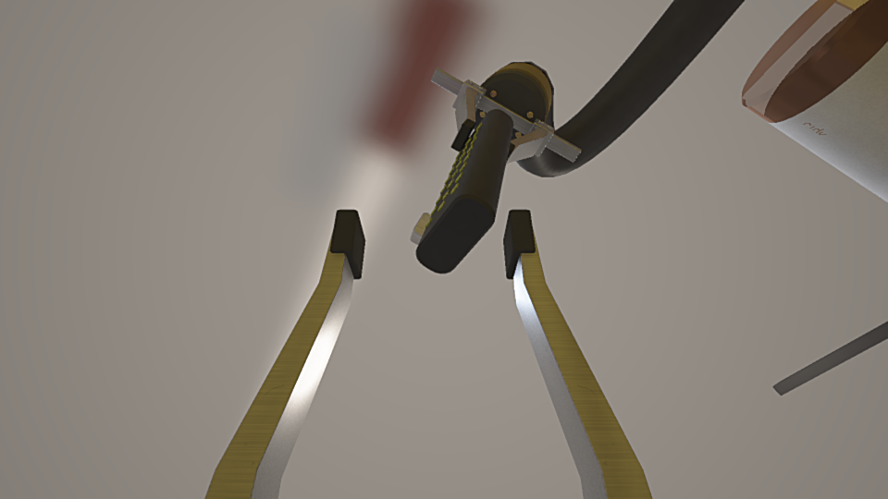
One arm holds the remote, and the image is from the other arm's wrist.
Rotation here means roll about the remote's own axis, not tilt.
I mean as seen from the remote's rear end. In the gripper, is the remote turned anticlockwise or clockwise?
Anticlockwise
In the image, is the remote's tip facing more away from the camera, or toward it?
Toward
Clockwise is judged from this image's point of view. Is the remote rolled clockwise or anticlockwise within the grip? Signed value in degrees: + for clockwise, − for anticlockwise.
8
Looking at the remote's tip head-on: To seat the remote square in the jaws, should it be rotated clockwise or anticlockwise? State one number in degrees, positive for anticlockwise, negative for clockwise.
8
